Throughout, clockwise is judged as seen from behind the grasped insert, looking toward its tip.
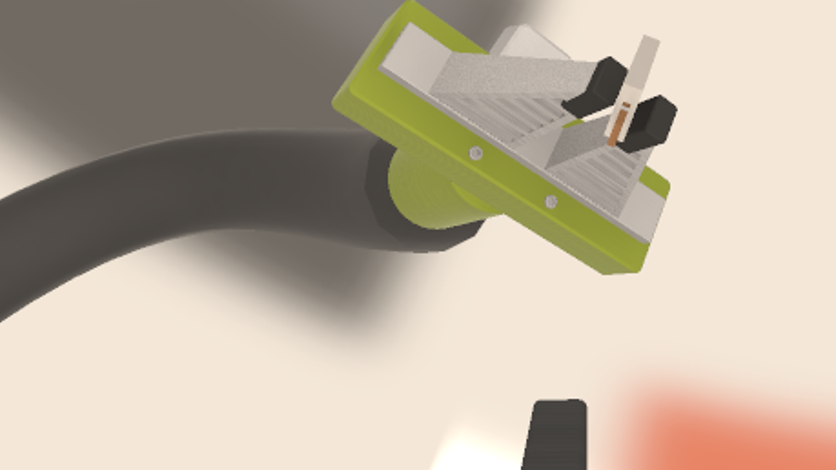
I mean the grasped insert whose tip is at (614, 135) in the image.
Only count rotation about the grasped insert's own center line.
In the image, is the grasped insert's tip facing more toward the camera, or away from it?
toward
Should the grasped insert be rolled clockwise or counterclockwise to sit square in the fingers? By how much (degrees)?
counterclockwise, 24°
